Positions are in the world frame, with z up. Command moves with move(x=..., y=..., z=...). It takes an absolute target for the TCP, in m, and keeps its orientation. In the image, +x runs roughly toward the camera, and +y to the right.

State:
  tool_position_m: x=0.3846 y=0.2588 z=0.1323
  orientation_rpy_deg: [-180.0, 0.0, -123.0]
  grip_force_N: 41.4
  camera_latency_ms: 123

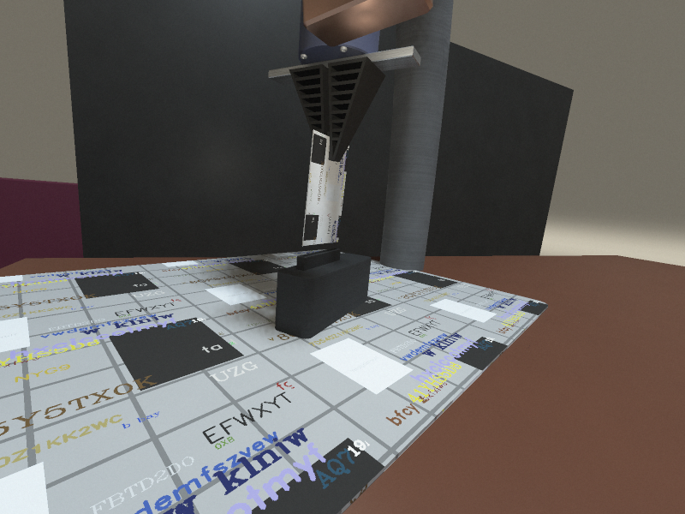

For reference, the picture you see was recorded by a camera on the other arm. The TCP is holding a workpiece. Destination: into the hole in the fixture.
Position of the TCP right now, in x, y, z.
x=0.3846 y=0.2588 z=0.1323
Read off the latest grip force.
41.4 N
